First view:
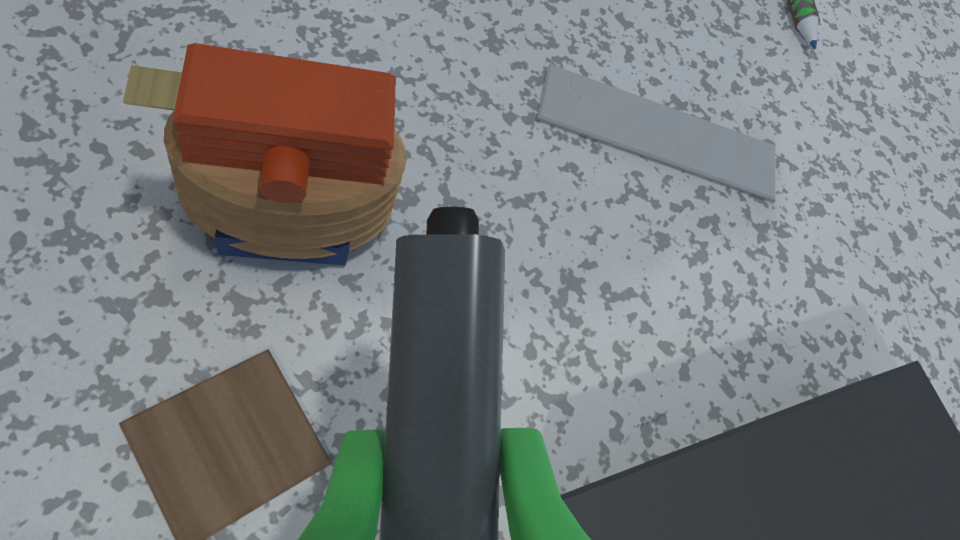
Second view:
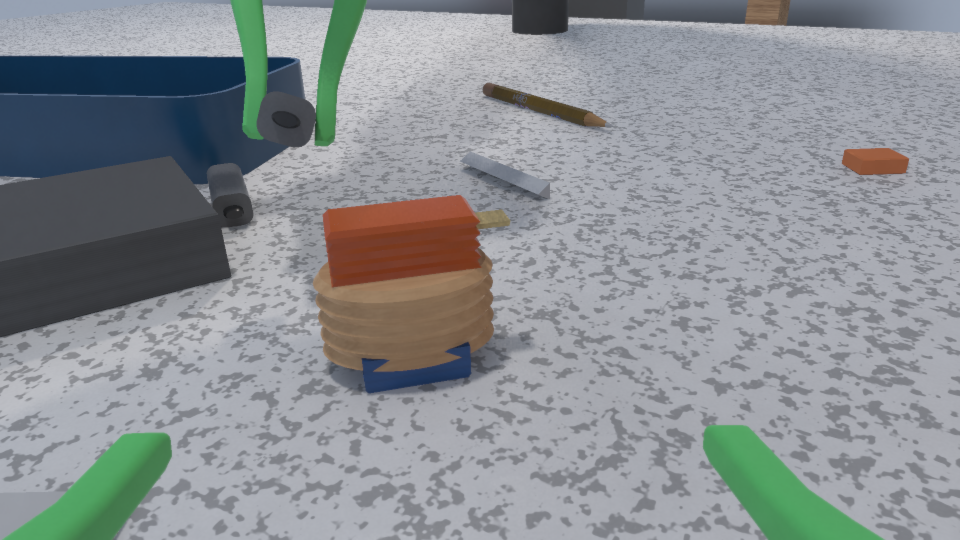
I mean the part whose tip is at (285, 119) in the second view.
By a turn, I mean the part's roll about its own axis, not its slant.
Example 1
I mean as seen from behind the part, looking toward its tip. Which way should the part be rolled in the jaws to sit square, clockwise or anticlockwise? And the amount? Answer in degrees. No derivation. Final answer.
clockwise, 10°
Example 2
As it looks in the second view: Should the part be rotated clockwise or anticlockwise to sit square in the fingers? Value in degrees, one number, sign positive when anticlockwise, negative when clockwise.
10
